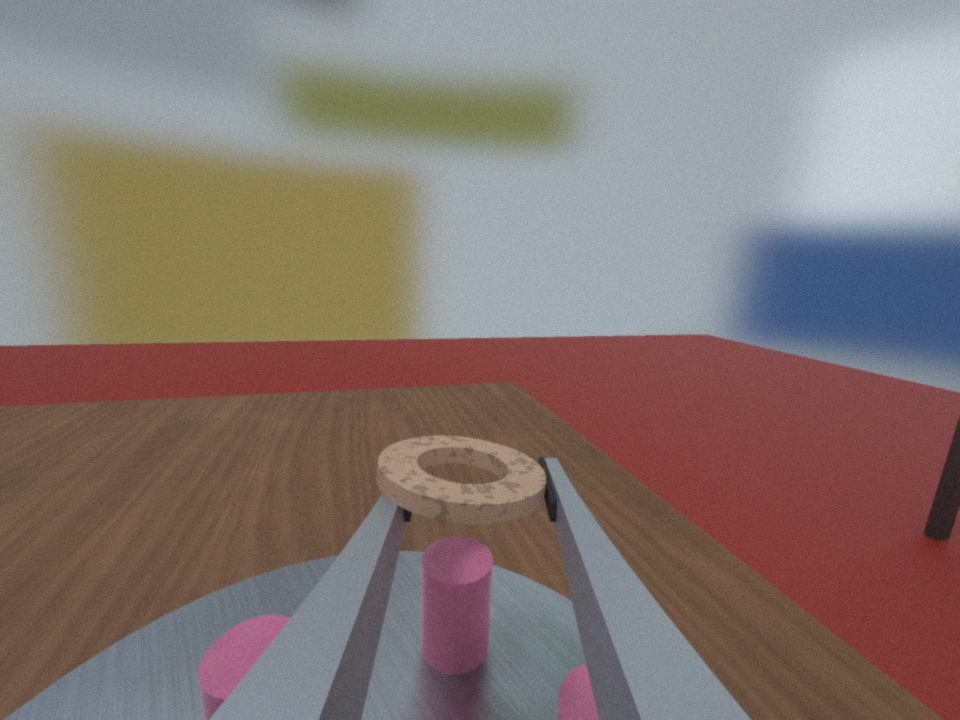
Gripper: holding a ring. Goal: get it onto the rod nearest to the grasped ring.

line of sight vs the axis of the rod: 52 degrees
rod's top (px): (457, 558)
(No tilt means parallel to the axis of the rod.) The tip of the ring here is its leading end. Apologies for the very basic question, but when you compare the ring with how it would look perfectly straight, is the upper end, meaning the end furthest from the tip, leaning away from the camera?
Yes
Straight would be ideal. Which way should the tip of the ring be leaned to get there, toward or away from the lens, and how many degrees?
Away from the lens, 5°
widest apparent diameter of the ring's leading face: 168 px
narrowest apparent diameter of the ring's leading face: 72 px
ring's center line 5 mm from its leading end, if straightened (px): (461, 467)
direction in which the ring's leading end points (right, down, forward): [-0.13, 0.98, 0.14]
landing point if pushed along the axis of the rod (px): (458, 568)
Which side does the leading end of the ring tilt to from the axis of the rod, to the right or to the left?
left
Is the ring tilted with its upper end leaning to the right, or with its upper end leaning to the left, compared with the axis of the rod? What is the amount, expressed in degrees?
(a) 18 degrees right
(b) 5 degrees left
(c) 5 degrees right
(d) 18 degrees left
c
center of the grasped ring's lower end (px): (460, 481)
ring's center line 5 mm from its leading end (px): (462, 466)
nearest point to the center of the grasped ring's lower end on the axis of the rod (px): (459, 473)
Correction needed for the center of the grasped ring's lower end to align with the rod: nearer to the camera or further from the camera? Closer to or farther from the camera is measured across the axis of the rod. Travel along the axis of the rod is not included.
further
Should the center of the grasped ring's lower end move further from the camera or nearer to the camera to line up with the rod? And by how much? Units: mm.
5 mm further
